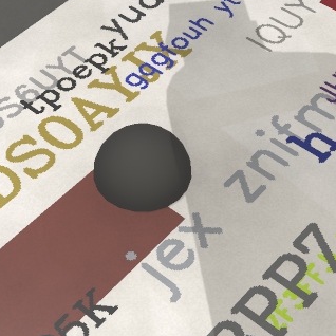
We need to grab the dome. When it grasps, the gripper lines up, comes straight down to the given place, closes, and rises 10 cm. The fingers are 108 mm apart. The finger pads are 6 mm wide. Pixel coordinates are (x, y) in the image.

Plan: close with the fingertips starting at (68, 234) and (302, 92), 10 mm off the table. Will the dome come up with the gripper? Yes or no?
No
